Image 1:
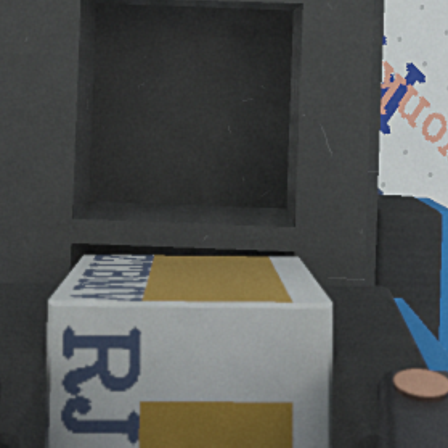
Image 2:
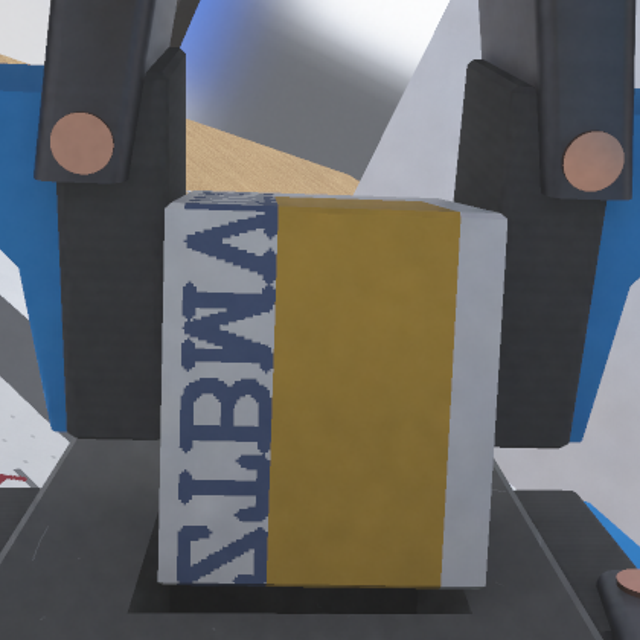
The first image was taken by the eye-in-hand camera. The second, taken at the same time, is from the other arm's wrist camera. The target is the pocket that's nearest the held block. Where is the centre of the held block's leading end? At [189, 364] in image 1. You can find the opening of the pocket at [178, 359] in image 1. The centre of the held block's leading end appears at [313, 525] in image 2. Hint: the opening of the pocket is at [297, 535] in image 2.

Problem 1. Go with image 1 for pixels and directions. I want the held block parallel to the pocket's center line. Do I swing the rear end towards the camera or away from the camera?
away

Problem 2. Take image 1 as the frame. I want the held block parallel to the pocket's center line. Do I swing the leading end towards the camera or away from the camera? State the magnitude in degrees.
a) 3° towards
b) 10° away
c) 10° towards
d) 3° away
a

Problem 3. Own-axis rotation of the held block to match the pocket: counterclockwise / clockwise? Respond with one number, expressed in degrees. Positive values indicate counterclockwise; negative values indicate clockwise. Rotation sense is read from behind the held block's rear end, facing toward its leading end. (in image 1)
-1

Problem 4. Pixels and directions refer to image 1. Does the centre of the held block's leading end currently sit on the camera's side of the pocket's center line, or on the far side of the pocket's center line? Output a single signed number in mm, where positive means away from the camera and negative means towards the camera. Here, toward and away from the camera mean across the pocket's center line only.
0.1

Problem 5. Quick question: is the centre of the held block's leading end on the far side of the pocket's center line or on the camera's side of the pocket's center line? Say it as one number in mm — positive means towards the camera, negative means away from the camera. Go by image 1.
-0.1

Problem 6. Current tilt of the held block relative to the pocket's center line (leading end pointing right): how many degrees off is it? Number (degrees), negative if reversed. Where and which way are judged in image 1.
-1
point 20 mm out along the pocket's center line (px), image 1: [170, 420]
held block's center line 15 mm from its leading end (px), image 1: [189, 401]
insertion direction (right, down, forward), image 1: [0.01, 0.01, 1.00]
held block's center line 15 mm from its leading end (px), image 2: [319, 363]
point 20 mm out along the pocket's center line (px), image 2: [300, 322]
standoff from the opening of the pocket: 1.1 mm
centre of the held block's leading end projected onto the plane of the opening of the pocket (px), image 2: [313, 536]
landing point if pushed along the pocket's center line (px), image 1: [190, 362]

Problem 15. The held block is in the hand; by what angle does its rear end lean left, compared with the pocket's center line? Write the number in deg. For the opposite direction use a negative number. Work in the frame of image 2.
-1
